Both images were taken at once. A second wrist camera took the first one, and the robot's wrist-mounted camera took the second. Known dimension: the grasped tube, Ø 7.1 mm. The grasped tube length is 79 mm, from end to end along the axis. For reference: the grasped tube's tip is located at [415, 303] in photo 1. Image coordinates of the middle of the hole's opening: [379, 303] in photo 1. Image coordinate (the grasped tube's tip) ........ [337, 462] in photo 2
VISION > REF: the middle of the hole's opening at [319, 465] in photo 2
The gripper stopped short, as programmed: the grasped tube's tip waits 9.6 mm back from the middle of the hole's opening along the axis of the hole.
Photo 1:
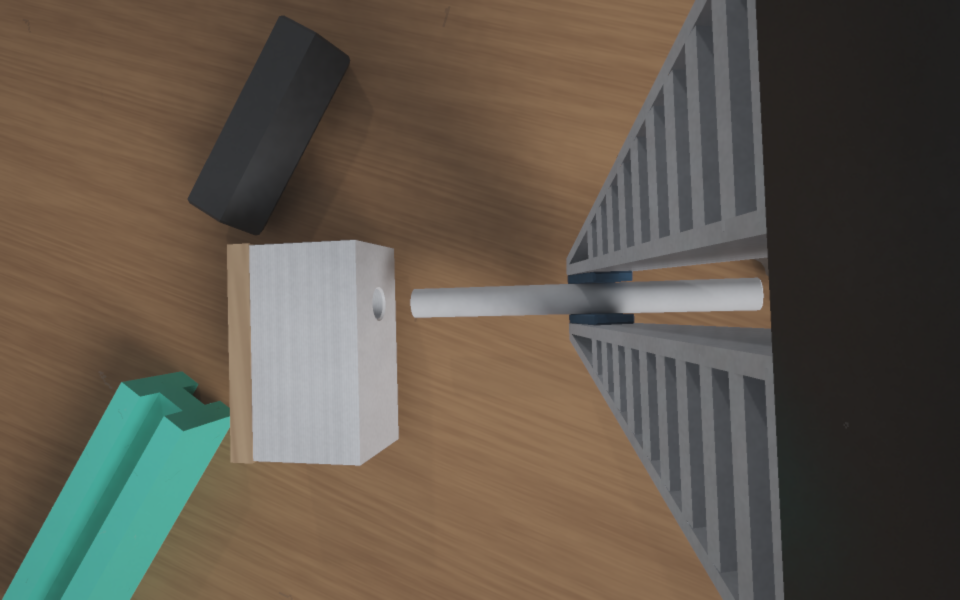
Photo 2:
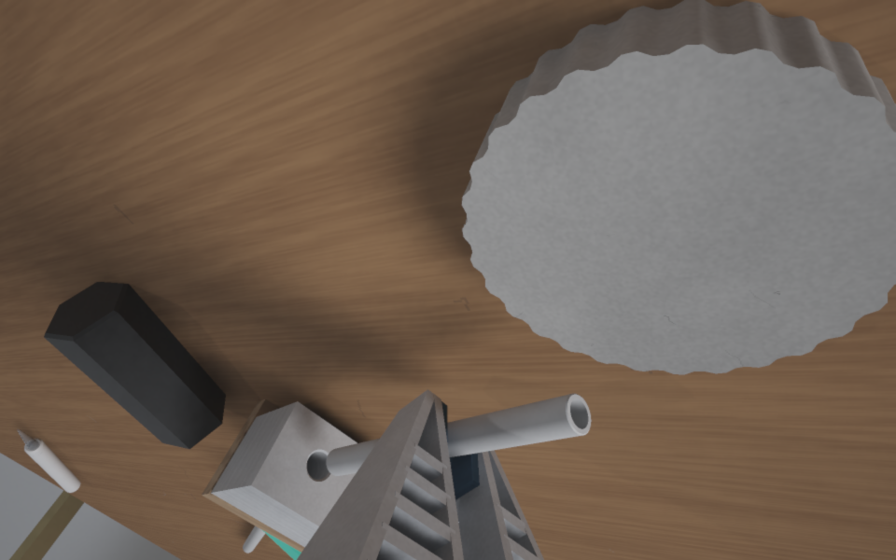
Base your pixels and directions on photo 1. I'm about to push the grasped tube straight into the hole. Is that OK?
Yes. It's lined up and straight, so guide it straight in.
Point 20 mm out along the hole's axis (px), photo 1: [455, 302]
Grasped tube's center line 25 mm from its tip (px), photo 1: [514, 300]
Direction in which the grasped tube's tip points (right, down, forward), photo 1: [-0.97, 0.03, 0.23]
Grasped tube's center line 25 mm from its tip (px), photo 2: [393, 451]
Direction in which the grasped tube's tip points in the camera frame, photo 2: [-0.66, 0.35, 0.67]
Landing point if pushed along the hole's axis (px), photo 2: [319, 465]
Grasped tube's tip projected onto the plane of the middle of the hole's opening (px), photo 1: [379, 304]
